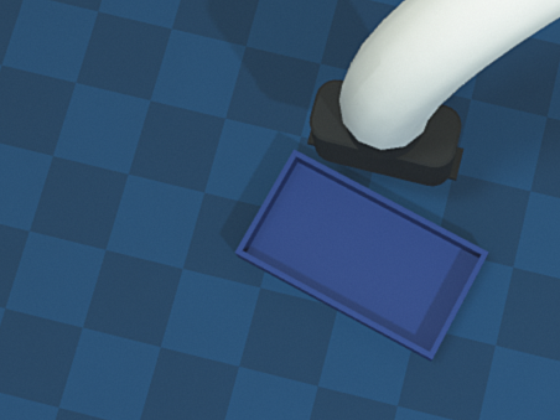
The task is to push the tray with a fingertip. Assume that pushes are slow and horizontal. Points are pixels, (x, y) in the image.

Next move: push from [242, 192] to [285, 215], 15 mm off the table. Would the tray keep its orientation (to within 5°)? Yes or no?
Yes
